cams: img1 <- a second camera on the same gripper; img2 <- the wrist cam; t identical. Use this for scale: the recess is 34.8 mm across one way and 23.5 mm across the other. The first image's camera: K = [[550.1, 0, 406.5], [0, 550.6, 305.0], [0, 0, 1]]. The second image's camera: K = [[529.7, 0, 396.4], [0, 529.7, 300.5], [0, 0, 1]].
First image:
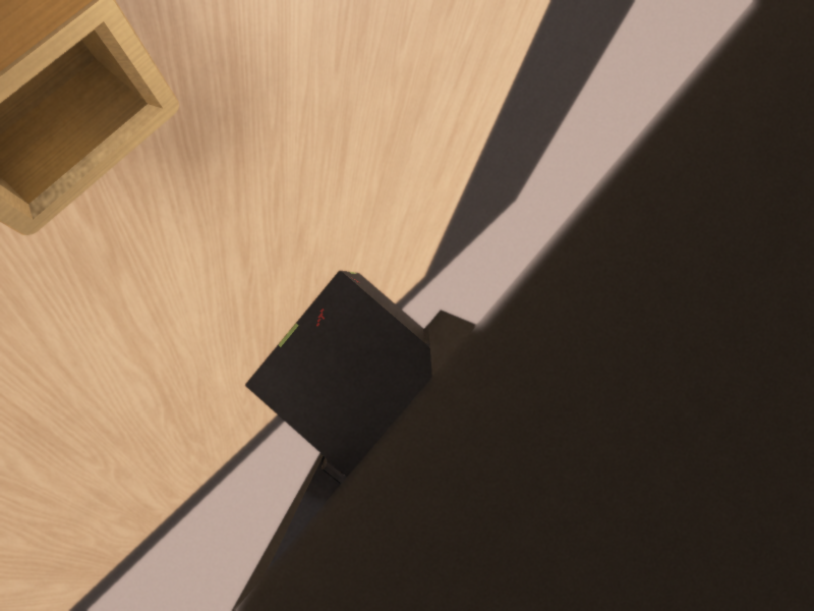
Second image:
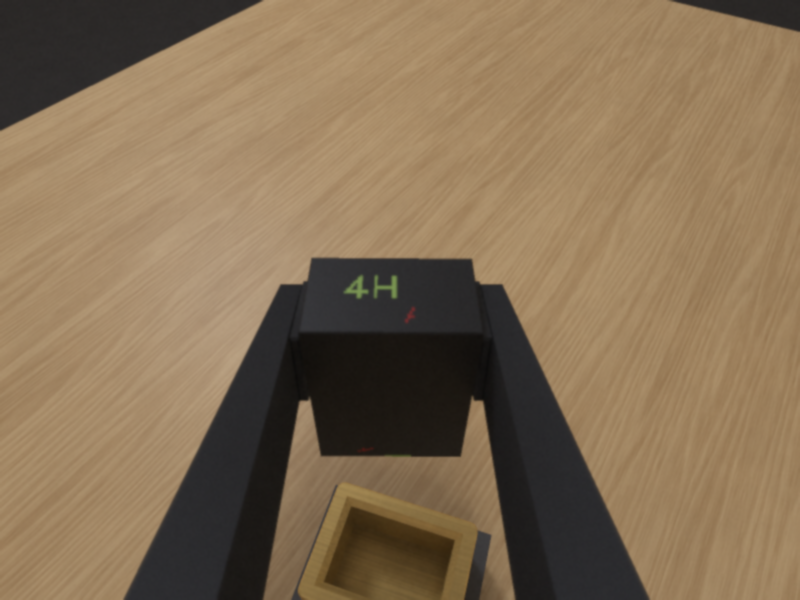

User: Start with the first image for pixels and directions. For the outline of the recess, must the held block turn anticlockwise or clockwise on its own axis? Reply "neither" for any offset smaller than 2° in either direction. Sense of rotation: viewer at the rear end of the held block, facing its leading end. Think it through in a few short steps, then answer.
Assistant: Across its leading end, its midline runs from (261, 377) to (349, 270)
Matched to the recess, that would run from (255, 378) to (352, 273)
So it's rolled about 18° anticlockwise
=> Clockwise
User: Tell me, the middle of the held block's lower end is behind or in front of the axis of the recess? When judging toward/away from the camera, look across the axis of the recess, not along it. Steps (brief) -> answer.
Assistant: The first image: leading end at (305, 324), recess at (65, 128)
The second image: leading end at (391, 419), recess at (390, 558)
Let g be the gap along the axis, d the offset away from the first image's camera, and s the offset downward in the first image
s ≈ -3.6 mm
In the first image it looks 55.5 mm out along the axis: 0.73 g + 0.69 d + 0.01 s = 55.5
In the second image it looks 29.0 mm out along the axis: 0.22 g + 0.93 d - 0.29 s = 29.0
Solving: g = 61.4 mm, d = 15.5 mm
=> Behind
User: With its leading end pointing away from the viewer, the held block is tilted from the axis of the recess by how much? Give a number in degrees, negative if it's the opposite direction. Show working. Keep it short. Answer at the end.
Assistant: Leading end at (305, 324)
20 mm back along its center line: (374, 385)
If it were straight, that would be at (372, 386)
The difference has a component of 1.2 px away from the viewer
At about 0.57 px/mm, that's 1.2 / 0.57 = 2.1 mm
Its rear end leans asin(2.1 / 20) = 6° that way, so its leading end points toward the viewer
=> -6
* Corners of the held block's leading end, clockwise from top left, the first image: (339, 269), (358, 272), (276, 370), (243, 385)
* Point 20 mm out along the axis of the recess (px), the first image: (128, 186)
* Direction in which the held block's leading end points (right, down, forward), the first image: [-0.76, -0.65, 0.06]
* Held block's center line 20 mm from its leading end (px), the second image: (391, 365)
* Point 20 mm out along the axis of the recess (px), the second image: (390, 540)
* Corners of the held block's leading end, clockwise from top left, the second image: (328, 385), (454, 385), (460, 457), (320, 457)
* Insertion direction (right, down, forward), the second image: [0.00, 0.63, 0.78]
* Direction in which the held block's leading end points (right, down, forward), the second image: [-0.01, 0.71, 0.71]
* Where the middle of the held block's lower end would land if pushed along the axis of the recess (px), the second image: (392, 506)
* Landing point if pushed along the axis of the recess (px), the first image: (116, 152)
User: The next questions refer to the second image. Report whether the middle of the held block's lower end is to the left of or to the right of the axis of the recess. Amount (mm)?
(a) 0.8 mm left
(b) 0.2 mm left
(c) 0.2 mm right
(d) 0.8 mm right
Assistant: d
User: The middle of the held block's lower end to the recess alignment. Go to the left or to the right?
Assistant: Left
